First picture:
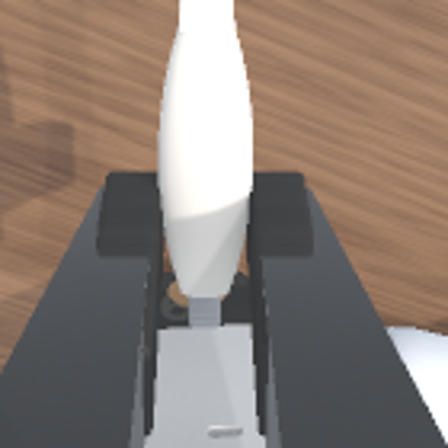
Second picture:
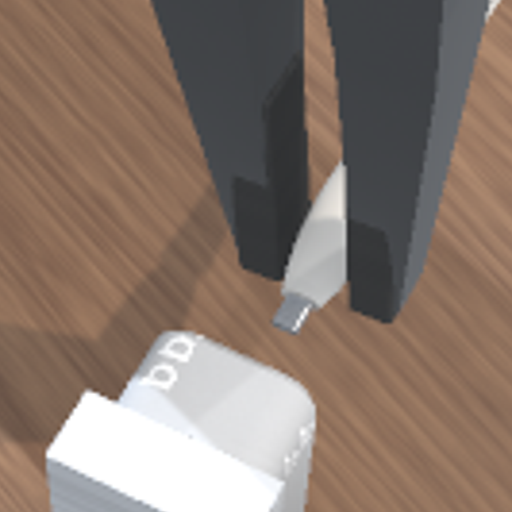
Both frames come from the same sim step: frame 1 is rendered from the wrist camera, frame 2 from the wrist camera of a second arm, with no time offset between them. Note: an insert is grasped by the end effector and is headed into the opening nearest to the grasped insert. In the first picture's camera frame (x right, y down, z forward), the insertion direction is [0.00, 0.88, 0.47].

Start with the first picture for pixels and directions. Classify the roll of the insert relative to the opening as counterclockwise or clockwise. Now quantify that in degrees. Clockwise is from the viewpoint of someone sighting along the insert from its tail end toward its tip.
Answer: Unclear from this view: probably between 34° clockwise and 5° counterclockwise. A closer look or another angle would help.
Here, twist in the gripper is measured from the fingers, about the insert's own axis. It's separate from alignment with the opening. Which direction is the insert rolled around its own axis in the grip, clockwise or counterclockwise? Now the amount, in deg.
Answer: Can't tell exactly from this view: probably between 18° clockwise and 22° counterclockwise. I'd look again from closer, or from another side.
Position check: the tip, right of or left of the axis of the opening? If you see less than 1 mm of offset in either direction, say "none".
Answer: Left
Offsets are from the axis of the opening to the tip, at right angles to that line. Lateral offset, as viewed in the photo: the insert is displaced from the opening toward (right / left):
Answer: Left
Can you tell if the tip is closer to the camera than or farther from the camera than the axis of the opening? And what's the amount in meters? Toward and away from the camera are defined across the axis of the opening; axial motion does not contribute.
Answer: Farther, 0.0022 m
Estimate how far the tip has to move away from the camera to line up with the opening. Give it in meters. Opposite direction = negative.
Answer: -0.0022
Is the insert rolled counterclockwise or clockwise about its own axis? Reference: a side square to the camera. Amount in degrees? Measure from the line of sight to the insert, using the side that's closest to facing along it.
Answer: Can't tell exactly from this view: somewhere between 7° clockwise and 32° counterclockwise. I'd look again from closer, or from another side.
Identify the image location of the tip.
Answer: (204, 324)
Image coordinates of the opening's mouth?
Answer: (224, 431)
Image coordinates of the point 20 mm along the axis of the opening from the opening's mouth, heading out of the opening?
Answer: (226, 302)
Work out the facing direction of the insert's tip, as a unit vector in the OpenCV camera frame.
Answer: [0.00, 0.87, 0.50]
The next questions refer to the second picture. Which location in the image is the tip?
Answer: (284, 328)
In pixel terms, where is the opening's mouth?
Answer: (249, 413)
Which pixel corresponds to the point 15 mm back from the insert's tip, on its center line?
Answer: (331, 247)
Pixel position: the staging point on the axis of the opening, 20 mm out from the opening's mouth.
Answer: (315, 301)
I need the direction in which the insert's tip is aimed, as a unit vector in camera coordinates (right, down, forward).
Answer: [-0.43, 0.78, -0.46]
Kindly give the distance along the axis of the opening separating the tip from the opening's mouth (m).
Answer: 0.0154 m
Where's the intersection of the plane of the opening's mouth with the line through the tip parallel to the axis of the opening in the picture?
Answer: (233, 414)
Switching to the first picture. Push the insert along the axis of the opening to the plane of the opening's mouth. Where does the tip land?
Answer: (204, 420)
